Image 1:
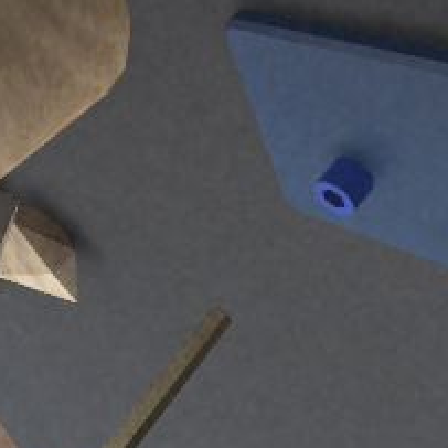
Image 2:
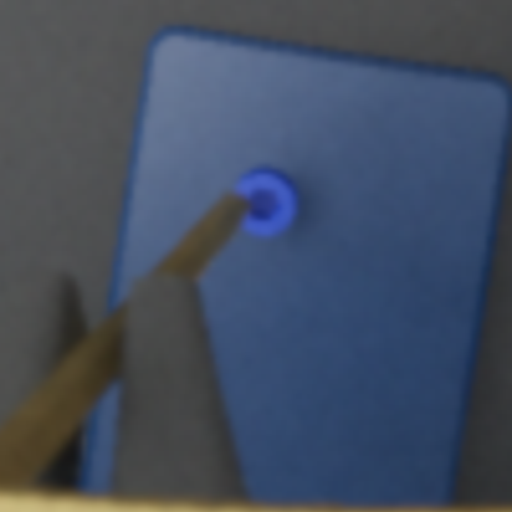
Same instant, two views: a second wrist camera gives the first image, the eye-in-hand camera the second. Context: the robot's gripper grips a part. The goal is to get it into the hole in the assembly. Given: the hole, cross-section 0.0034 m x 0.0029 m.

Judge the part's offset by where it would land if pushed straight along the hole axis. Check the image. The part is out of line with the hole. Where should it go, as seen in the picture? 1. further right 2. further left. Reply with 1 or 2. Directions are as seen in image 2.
1
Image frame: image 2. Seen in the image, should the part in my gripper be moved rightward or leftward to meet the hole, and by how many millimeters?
Rightward, 1.2 mm
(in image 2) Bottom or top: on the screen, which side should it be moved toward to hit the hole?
bottom
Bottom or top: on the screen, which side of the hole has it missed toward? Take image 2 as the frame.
top
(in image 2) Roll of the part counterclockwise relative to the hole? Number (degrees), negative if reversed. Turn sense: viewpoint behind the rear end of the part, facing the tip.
8
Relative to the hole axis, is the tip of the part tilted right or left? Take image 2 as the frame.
right
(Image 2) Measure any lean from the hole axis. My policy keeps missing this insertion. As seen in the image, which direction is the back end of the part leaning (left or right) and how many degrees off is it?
Left, 4 degrees
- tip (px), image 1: (222, 313)
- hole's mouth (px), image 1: (333, 199)
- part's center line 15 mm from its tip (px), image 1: (145, 413)
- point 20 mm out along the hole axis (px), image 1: (237, 315)
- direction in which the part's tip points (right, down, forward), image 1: [0.64, -0.69, 0.34]
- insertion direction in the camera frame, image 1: [0.66, -0.64, 0.38]
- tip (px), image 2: (234, 207)
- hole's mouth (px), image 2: (263, 204)
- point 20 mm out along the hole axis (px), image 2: (249, 245)
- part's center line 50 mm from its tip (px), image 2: (118, 340)
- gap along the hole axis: 19.9 mm
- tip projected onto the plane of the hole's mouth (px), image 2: (249, 170)
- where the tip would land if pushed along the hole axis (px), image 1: (316, 201)
